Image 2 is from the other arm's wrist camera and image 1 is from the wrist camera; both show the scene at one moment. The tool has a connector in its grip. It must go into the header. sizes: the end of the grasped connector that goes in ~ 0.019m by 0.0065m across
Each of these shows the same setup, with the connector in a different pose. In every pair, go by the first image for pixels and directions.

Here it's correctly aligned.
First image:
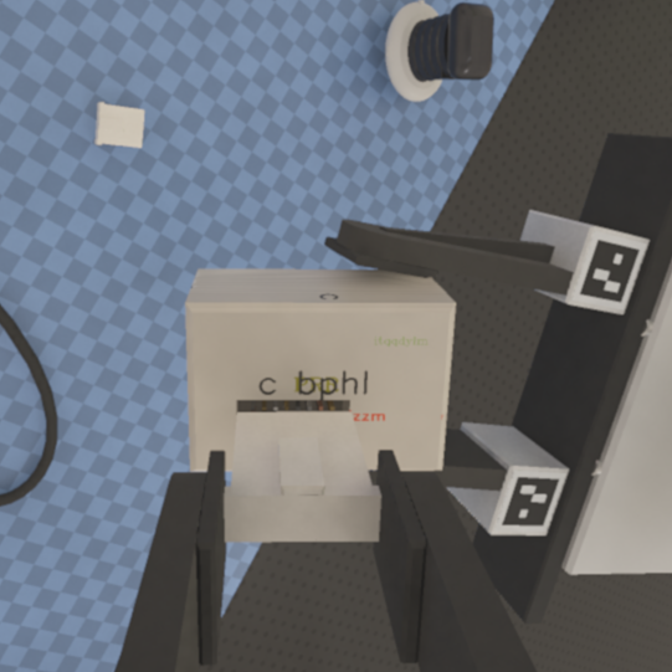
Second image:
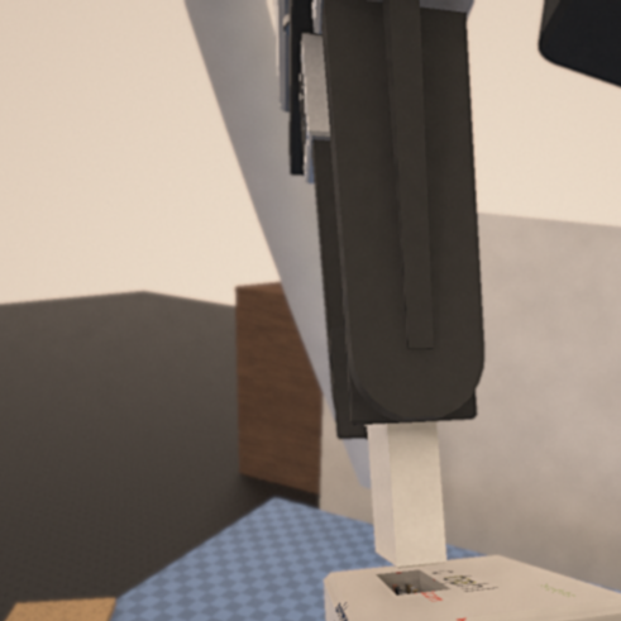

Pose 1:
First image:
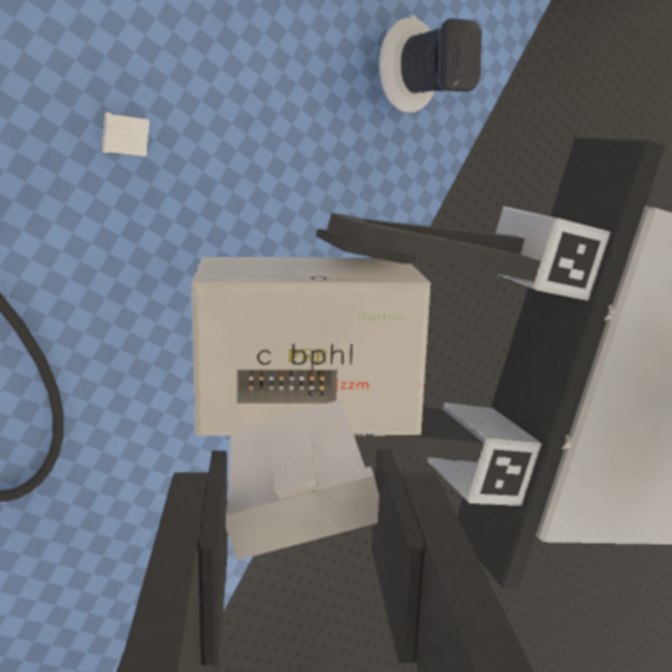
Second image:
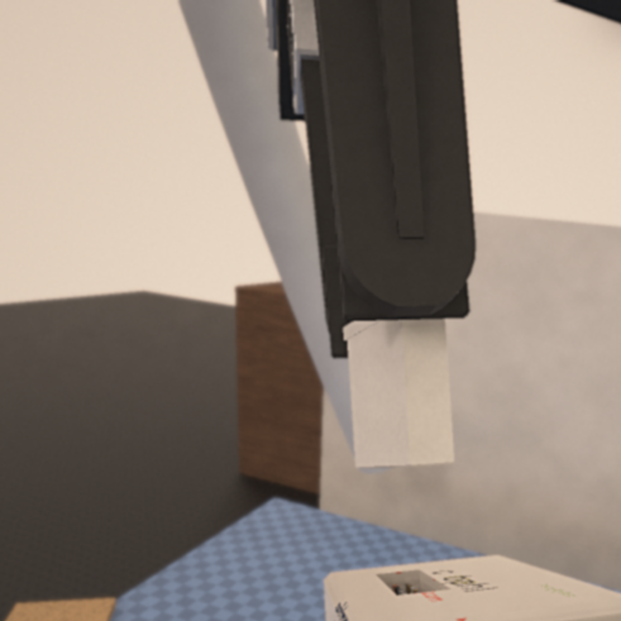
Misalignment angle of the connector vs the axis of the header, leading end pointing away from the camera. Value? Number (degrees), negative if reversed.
0
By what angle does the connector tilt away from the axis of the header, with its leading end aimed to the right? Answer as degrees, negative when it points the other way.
-2
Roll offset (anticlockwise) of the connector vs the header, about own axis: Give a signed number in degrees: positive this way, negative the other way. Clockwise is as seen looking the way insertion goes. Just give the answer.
+15
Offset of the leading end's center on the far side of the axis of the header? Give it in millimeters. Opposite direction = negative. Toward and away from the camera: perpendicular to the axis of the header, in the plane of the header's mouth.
+0.1
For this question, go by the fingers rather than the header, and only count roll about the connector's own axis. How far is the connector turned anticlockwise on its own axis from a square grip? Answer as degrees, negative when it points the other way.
+15

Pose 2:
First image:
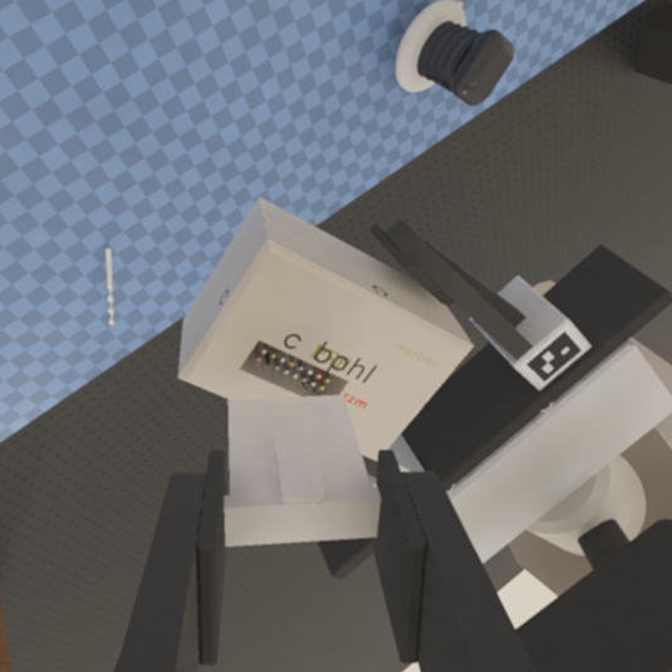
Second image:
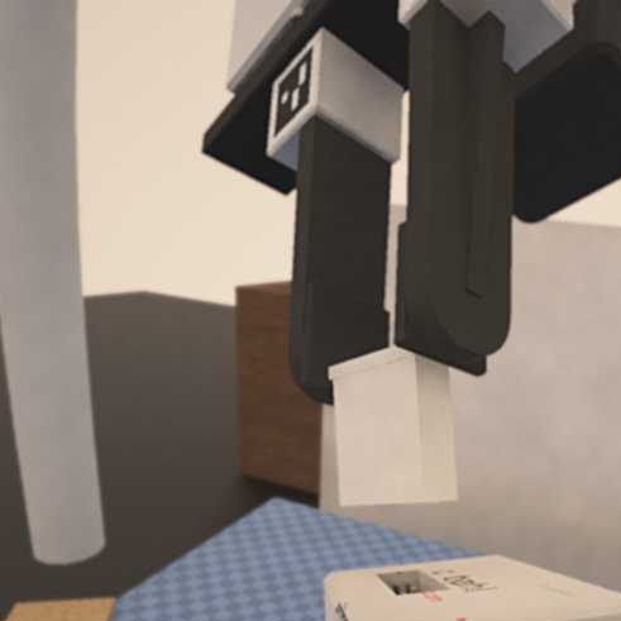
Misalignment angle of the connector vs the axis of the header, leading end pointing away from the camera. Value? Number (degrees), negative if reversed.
+1
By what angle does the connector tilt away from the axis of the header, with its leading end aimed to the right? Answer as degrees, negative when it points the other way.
0
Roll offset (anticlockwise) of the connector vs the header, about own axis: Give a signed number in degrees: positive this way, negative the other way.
+31
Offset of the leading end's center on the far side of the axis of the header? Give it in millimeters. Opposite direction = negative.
-1.4
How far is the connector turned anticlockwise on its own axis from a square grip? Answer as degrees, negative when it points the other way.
0

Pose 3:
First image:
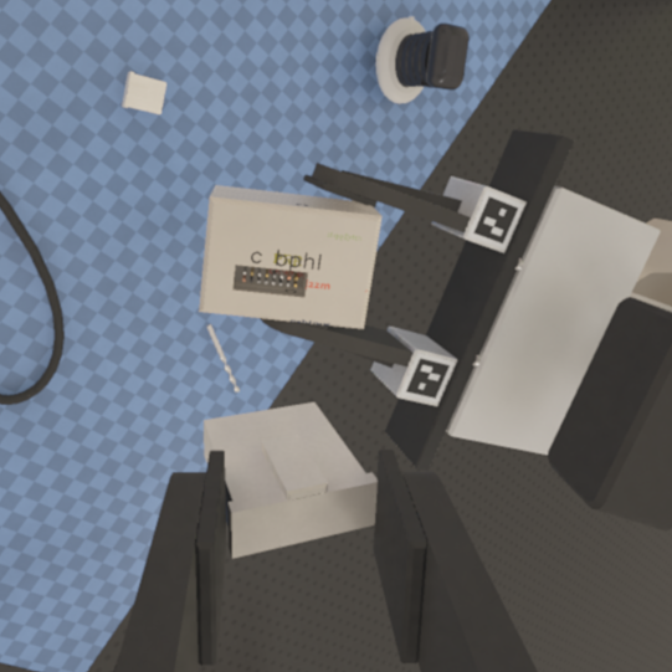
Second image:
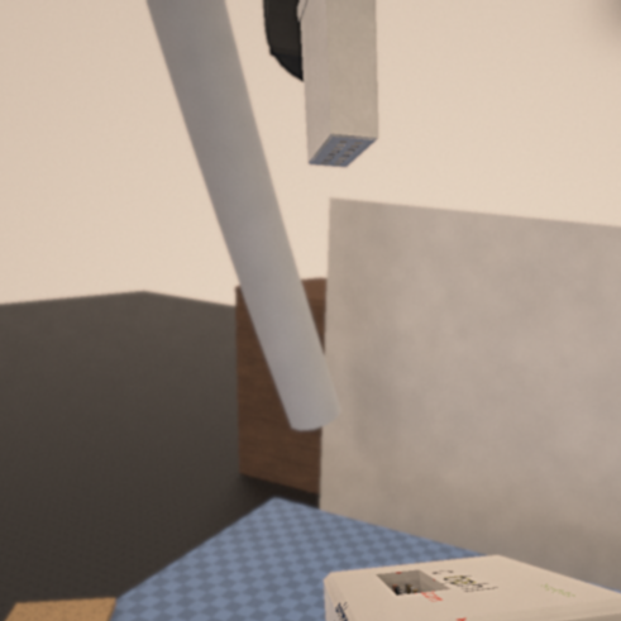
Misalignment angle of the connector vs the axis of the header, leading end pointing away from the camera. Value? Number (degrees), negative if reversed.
-2
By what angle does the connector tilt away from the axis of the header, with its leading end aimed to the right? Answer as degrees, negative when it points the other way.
-17
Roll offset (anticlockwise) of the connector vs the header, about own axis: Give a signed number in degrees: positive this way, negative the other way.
+6
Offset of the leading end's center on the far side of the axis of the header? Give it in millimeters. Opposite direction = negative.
+5.3
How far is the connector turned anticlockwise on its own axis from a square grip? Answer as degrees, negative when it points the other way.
0
